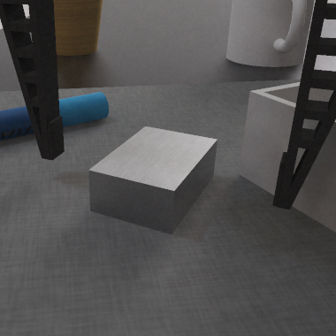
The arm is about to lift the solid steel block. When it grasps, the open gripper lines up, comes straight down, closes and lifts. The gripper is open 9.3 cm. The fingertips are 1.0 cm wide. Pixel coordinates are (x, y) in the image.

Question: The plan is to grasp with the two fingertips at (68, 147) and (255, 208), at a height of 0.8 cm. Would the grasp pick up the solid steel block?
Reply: Yes.
